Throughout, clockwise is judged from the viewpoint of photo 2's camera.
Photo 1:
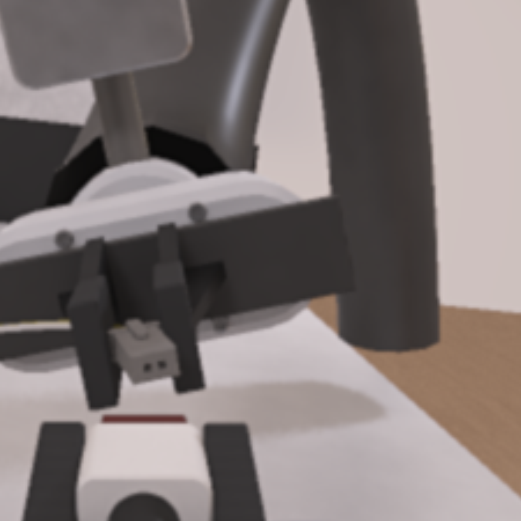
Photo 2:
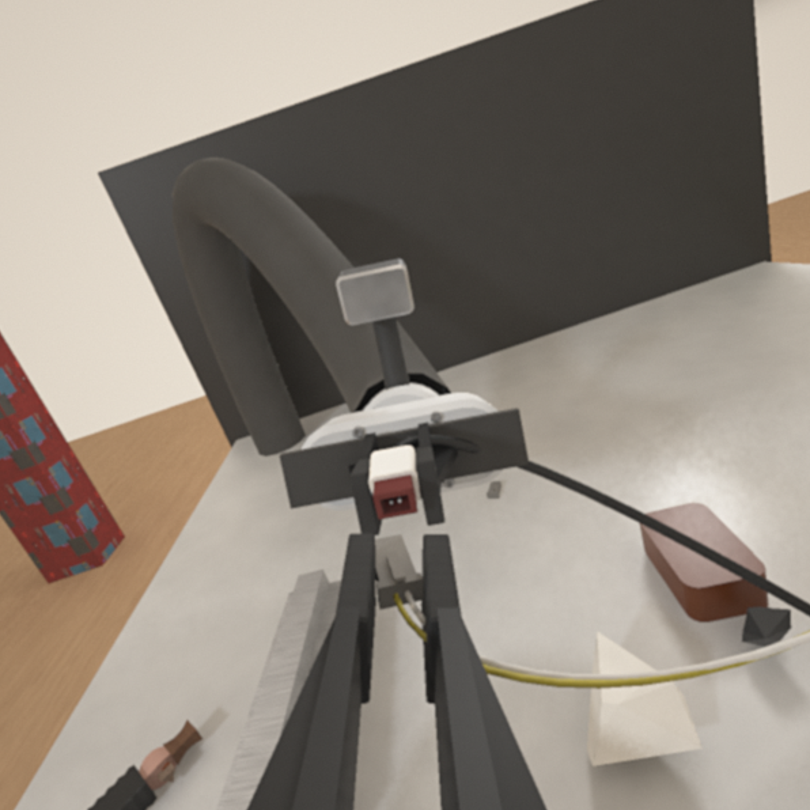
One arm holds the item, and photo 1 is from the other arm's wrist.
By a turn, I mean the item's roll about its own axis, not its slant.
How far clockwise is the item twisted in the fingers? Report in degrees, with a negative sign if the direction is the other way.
-4
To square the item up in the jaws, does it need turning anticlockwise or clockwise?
clockwise
